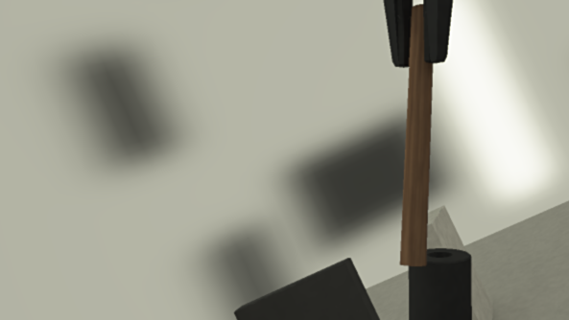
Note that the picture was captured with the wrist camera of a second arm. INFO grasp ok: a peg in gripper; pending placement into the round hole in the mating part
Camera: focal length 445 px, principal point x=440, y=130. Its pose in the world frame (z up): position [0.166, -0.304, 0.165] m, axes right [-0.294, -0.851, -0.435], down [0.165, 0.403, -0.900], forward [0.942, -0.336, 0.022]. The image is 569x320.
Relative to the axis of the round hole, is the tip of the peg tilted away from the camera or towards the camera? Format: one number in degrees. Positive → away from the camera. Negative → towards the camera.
-9
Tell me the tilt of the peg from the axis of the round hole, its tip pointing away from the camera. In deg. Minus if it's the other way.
-9
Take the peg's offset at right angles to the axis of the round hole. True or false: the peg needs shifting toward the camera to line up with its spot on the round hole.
False
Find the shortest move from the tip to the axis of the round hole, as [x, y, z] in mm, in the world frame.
[12.1, -10.7, -3.4]
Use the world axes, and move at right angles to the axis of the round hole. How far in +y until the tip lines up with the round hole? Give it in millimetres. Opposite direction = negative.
-10.7
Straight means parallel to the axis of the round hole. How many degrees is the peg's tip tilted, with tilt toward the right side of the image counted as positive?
-2°
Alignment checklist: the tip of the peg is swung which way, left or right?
left
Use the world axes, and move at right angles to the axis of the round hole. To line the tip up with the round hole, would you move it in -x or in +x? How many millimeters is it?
+x, 12.1 mm
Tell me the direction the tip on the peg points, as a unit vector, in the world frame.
[-0.03, 0.49, -0.87]
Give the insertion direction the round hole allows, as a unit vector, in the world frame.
[0.11, 0.41, -0.90]
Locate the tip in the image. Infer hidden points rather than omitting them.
x=413, y=264
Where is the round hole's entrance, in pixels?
x=439, y=254
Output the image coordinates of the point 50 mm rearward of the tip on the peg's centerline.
x=420, y=82
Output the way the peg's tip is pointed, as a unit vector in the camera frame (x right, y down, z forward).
[-0.03, 0.98, -0.21]
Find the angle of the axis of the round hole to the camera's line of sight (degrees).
77°
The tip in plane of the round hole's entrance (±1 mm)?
yes
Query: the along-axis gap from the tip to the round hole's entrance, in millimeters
0.7 mm
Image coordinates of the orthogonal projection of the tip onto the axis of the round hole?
x=439, y=252
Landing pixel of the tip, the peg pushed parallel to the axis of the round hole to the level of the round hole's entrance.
x=413, y=267
